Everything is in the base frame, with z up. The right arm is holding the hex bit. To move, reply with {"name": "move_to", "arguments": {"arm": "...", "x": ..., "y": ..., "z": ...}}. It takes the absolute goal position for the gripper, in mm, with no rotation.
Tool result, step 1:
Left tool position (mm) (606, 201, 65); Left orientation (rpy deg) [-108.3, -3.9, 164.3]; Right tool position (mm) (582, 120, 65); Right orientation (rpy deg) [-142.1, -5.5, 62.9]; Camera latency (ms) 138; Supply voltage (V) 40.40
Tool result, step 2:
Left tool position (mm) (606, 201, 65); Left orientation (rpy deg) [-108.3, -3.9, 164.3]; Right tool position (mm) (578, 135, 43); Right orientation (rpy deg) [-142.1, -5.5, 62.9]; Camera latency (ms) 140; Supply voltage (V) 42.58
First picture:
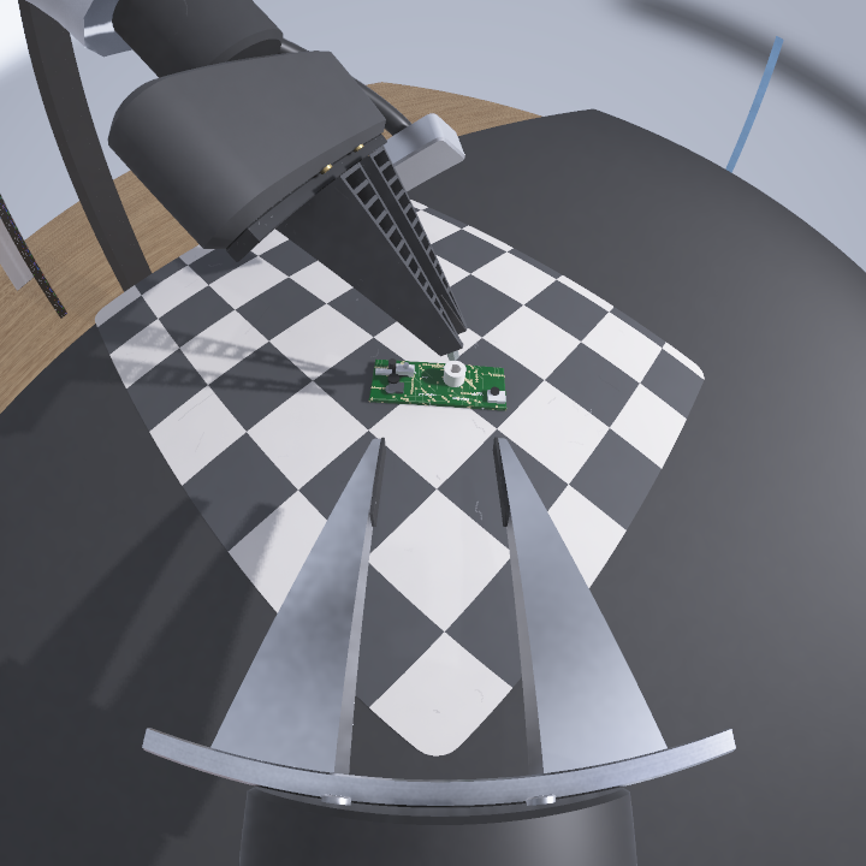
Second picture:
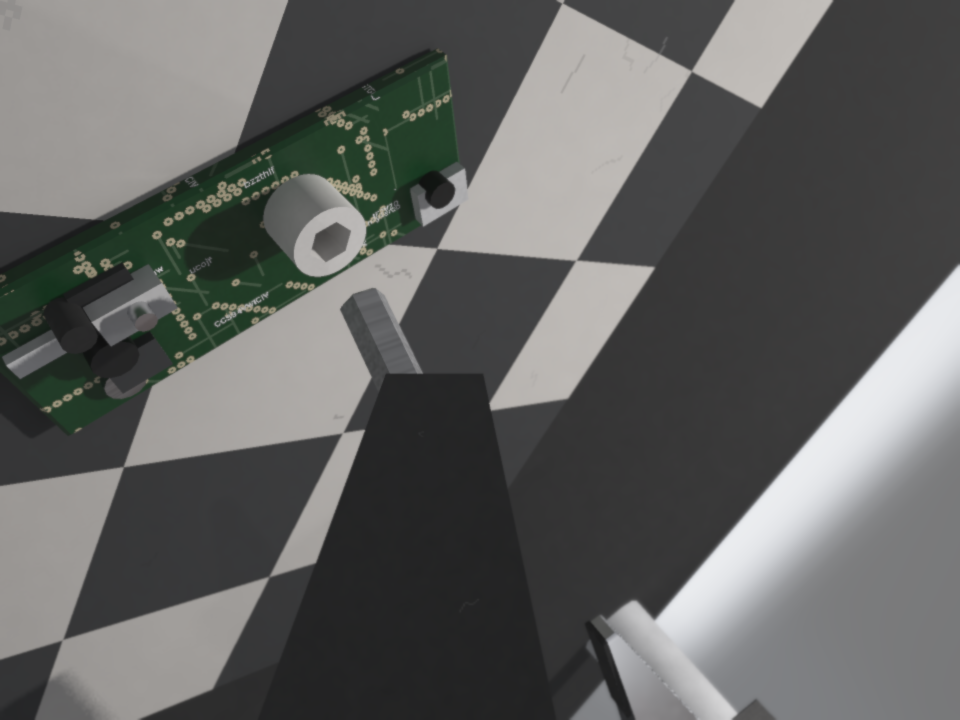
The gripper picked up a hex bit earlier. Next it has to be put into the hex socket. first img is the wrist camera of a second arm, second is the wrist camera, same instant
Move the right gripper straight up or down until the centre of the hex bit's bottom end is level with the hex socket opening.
{"name": "move_to", "arguments": {"arm": "right", "x": 578, "y": 135, "z": 32}}

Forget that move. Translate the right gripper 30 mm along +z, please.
{"name": "move_to", "arguments": {"arm": "right", "x": 578, "y": 135, "z": 73}}
